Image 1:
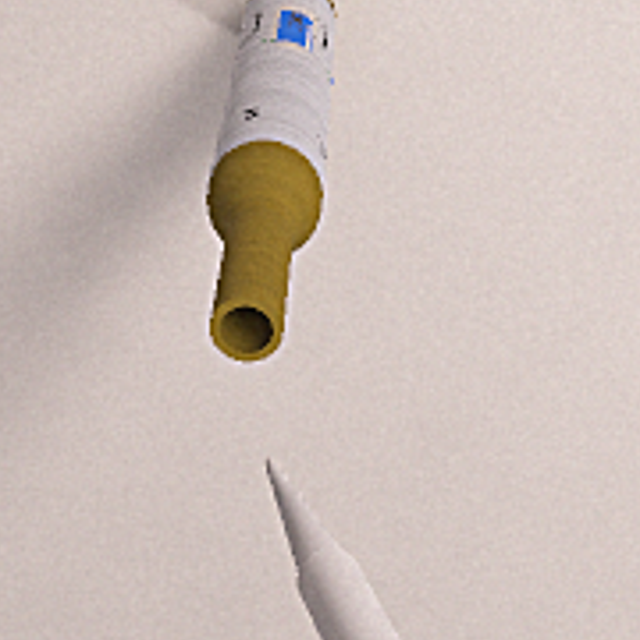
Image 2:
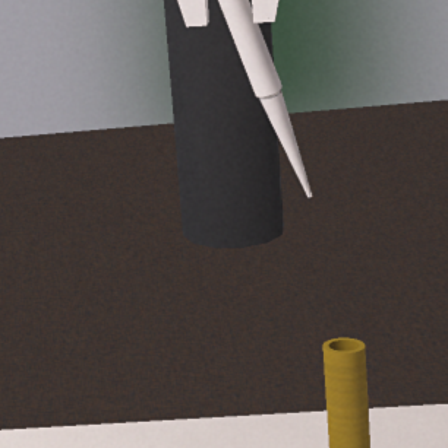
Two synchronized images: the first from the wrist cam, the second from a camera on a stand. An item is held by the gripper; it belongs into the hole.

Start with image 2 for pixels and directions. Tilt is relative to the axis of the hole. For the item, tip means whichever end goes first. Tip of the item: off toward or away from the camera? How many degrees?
Away, 8°
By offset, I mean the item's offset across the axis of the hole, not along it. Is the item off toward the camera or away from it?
toward
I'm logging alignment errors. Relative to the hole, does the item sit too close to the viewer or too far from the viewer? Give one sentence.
It sits too close to the viewer.
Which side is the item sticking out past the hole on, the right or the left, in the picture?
left
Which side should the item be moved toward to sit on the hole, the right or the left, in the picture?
right
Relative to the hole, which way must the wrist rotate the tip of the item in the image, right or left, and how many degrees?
Left, 16 degrees
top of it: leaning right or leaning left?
left
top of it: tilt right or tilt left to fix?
right
